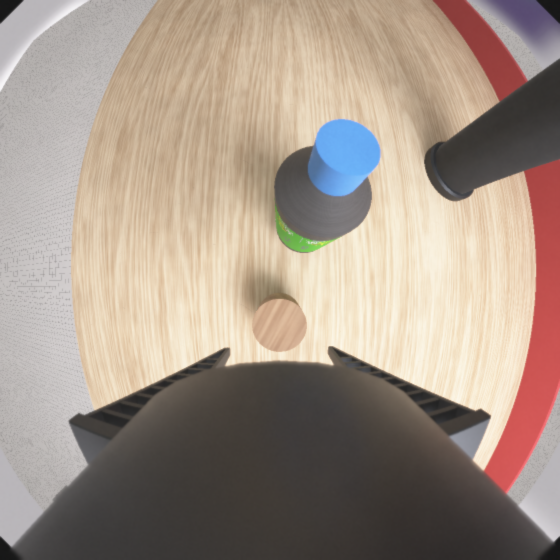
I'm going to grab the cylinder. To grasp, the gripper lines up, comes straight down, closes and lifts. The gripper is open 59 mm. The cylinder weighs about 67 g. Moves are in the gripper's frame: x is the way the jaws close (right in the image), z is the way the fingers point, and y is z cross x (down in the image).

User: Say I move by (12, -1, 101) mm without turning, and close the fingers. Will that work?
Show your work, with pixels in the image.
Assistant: Open fingertips: (261, 317) and (319, 316)
Their height above the table: 30 mm
Way in: a finger hits the cylinder at (255, 320).
Answer: No.
